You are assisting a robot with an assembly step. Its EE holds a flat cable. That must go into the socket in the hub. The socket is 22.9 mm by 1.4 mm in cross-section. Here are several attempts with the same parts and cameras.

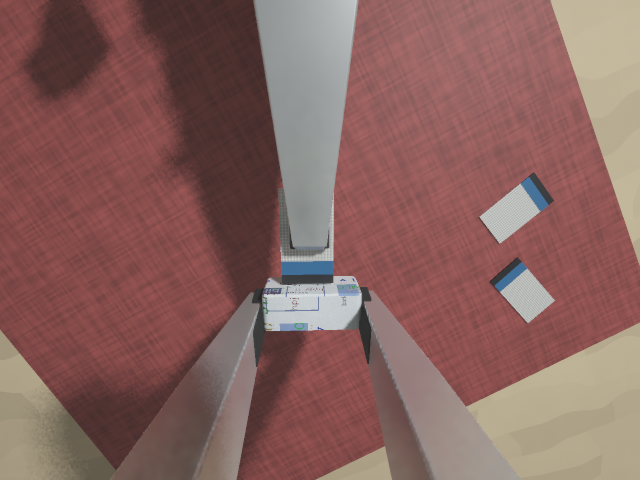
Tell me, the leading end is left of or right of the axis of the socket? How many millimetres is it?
0.0 mm

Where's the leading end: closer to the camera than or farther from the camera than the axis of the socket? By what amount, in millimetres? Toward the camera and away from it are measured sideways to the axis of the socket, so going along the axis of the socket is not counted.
0.0 mm

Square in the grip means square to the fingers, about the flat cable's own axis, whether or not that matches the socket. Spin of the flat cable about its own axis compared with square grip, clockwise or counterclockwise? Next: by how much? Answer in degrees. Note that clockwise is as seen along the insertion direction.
0°

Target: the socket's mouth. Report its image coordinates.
[307, 284]

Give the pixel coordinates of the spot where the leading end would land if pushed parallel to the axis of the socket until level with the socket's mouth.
[307, 284]

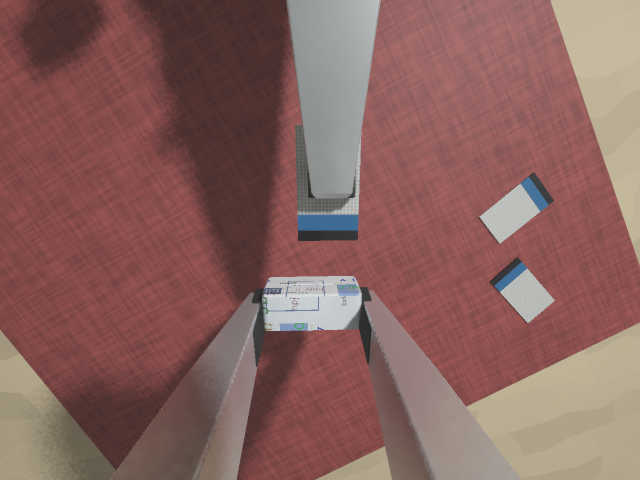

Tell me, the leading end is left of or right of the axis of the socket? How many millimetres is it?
8.3 mm right

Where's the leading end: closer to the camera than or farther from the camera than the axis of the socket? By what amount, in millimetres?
12.9 mm closer

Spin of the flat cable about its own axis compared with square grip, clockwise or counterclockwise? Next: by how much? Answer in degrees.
0°

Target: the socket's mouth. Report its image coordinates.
[307, 284]

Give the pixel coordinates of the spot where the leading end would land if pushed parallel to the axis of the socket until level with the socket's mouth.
[327, 296]

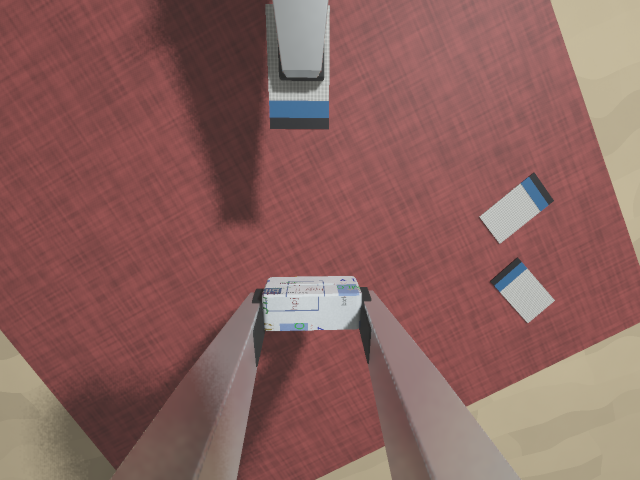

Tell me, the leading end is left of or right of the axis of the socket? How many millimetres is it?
2.1 mm left

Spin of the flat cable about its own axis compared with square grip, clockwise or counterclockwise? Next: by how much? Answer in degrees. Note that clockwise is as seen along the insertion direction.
0°

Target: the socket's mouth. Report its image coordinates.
[307, 284]

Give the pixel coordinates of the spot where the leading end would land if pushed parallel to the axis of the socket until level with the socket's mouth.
[302, 284]

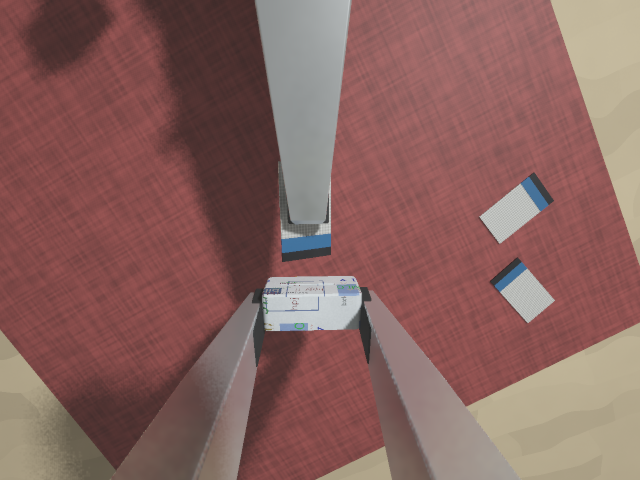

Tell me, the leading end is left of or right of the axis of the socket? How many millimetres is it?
0.1 mm left

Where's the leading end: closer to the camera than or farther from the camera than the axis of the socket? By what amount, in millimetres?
2.1 mm farther

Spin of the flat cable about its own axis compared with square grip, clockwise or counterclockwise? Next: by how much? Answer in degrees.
24° counterclockwise

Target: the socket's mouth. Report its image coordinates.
[307, 284]

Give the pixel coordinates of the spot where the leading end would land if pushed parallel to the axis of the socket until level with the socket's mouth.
[307, 282]

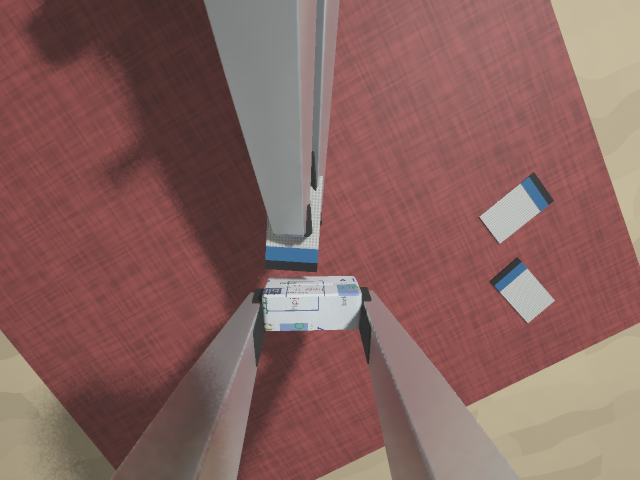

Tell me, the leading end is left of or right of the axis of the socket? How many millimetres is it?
7.1 mm left

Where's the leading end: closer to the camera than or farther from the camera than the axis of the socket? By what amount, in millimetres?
0.6 mm farther

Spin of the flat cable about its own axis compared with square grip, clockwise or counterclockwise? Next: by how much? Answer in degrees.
18° counterclockwise

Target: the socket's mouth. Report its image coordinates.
[307, 284]

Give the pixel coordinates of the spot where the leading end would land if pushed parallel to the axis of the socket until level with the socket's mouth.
[291, 284]

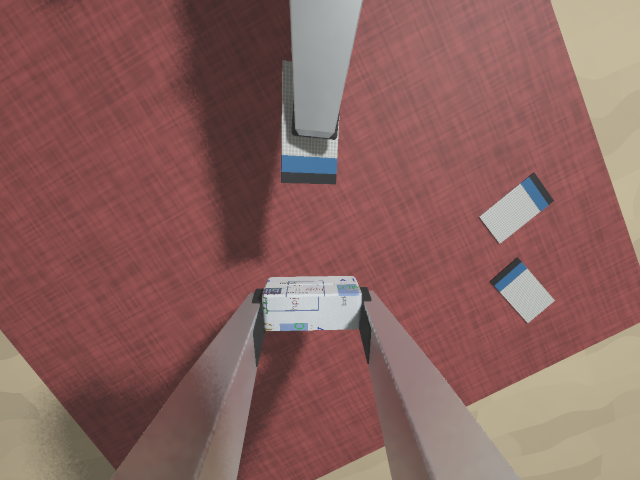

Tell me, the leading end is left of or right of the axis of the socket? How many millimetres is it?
1.3 mm right

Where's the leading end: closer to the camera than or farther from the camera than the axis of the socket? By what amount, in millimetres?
5.2 mm closer

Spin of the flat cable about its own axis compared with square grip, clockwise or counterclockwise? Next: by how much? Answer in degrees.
21° counterclockwise

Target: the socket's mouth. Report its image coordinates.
[307, 284]

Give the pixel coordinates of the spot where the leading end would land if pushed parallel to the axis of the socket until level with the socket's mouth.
[310, 289]

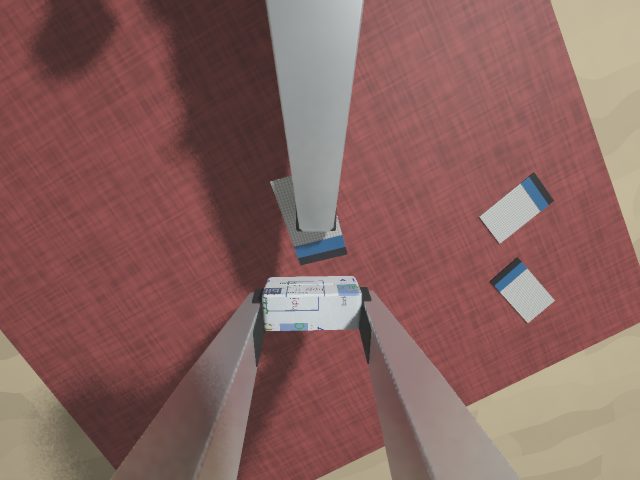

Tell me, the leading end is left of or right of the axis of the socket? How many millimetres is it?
7.3 mm right

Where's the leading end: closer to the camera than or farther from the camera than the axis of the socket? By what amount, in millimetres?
9.1 mm farther

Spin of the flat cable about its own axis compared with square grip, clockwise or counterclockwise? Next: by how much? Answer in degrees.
7° clockwise

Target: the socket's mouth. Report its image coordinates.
[307, 284]

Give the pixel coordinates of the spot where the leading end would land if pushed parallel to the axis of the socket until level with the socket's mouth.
[323, 277]

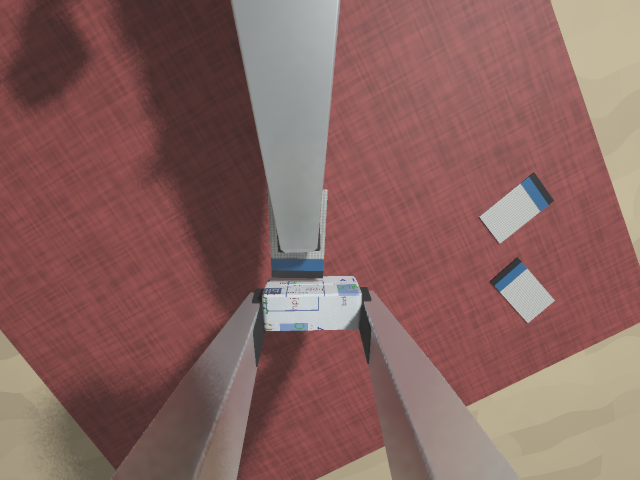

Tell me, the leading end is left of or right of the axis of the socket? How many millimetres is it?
4.5 mm left

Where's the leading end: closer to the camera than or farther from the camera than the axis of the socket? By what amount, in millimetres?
2.1 mm farther

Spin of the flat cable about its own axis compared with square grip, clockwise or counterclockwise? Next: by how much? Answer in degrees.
0°

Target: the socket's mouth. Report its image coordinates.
[307, 284]

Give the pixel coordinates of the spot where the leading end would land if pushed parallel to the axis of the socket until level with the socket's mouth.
[297, 283]
